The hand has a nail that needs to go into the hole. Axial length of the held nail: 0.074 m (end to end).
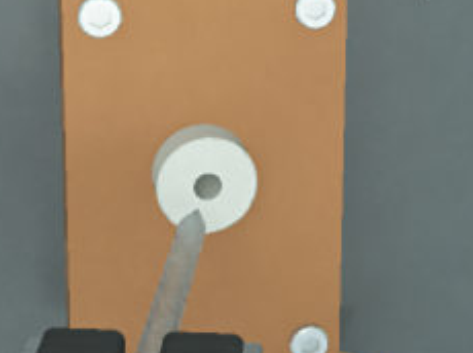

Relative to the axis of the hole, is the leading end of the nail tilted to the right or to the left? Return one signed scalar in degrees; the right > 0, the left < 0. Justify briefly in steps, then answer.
Leading end at (197, 210)
30 mm back along its center line: (167, 308)
If it were straight, that would be at (229, 298)
The difference has a component of 61.0 px to the left
At about 8.0 px/mm, that's 61.0 / 8.0 = 7.6 mm
Its tail end leans asin(7.6 / 30) = 15° that way, so its leading end points to the right
Final answer: 15
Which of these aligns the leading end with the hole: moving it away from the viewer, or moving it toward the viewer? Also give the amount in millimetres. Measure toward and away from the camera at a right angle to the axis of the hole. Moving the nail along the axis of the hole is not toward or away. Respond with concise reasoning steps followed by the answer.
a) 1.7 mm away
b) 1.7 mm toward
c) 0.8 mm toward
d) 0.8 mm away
Leading end at (197, 210), hole at (207, 186)
Gap along the axis ≈ 3.0 mm
Pushed straight in, it lands at (194, 202)
Its miss has a component of 10.2 px away from the viewer
Scale that way ≈ 5.98 px/mm
Offset = 10.2 / 5.98 = 1.7 mm
Final answer: b
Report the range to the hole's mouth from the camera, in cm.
18.7 cm
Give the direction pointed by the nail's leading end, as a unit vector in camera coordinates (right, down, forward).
[-0.01, -0.23, 0.97]
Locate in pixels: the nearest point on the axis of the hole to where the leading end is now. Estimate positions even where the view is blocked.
(210, 193)
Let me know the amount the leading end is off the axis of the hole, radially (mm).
3.2 mm
